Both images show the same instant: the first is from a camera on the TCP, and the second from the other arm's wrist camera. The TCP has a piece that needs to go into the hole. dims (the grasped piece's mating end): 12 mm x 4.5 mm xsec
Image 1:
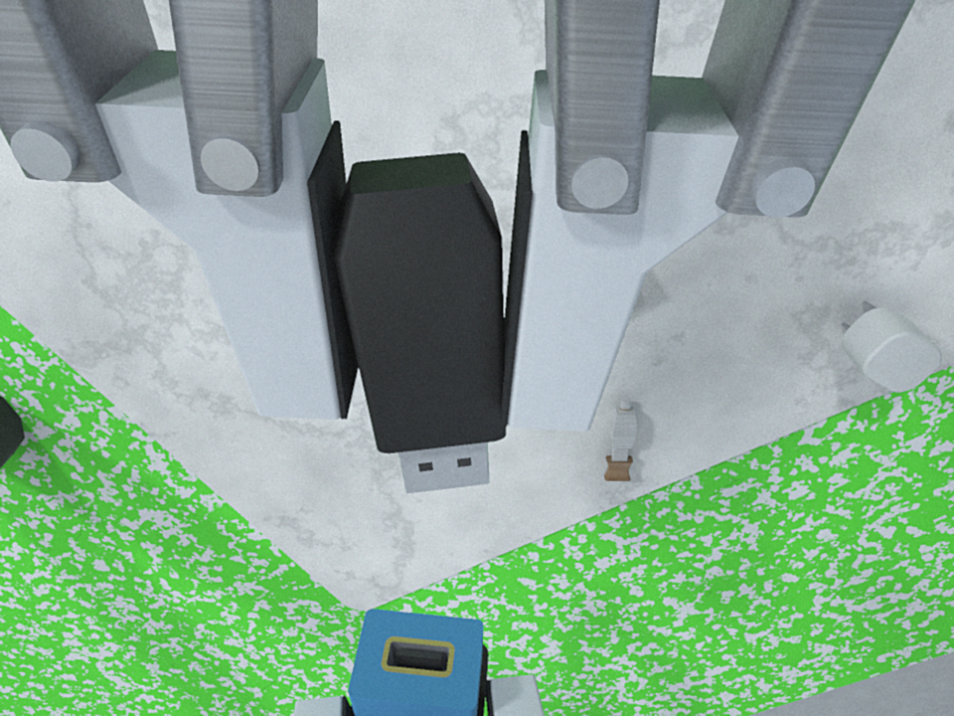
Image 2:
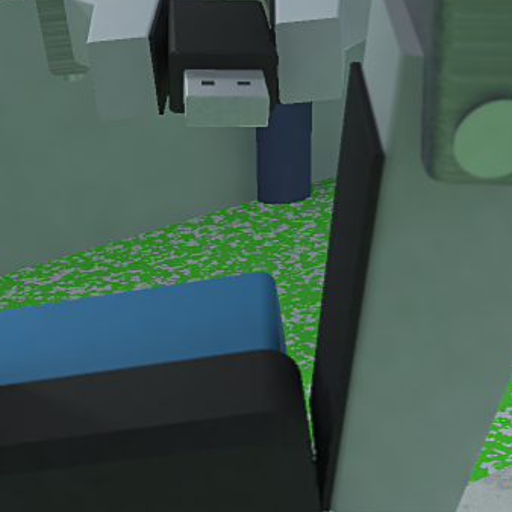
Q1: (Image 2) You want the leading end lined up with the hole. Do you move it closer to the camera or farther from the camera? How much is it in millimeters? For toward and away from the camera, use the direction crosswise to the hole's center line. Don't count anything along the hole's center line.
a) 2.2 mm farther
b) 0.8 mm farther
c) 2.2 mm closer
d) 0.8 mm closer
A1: a

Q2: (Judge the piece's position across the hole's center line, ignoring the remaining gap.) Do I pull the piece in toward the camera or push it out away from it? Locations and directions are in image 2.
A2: Push it out away from the camera, 2.2 mm.

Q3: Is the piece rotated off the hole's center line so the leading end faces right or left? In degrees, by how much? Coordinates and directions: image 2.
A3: 3° right

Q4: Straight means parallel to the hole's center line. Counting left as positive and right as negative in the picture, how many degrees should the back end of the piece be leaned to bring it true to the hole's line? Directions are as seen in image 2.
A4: -3°

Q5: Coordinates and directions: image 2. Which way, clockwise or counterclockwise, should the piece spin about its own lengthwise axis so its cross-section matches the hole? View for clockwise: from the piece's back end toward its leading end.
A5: Clockwise

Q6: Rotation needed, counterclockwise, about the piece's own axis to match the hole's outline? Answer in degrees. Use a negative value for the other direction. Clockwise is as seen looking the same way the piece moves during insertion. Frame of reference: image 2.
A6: -12

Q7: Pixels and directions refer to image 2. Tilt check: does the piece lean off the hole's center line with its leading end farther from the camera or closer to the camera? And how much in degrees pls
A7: 1° closer

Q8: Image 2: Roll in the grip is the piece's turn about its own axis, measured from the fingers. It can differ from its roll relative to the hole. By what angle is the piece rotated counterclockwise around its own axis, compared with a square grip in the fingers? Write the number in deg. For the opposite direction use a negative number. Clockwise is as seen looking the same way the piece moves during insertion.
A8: 8

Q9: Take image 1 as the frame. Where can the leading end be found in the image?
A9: (446, 477)

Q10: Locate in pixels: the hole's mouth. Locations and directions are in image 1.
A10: (418, 656)

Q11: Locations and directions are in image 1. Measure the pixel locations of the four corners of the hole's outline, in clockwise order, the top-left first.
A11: (390, 641), (449, 647), (446, 672), (385, 666)

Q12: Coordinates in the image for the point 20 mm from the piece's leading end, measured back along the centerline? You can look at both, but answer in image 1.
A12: (434, 378)

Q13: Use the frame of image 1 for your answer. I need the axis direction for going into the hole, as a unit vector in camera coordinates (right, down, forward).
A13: [-0.01, 0.73, 0.68]

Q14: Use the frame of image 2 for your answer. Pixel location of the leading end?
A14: (227, 111)

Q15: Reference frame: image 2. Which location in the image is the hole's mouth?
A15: (151, 374)

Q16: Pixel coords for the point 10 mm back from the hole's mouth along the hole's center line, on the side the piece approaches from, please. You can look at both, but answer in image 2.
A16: (157, 318)

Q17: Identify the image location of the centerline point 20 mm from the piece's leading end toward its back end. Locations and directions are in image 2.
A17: (220, 67)

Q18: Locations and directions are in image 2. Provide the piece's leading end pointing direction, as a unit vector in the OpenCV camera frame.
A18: [0.03, 0.59, -0.81]

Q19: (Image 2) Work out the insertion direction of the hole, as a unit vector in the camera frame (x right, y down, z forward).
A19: [-0.03, 0.60, -0.80]

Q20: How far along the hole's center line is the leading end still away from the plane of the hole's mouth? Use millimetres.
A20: 63.4 mm

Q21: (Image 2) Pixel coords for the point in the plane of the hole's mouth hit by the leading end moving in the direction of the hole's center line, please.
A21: (224, 360)

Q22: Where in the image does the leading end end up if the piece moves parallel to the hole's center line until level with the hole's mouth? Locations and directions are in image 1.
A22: (451, 662)
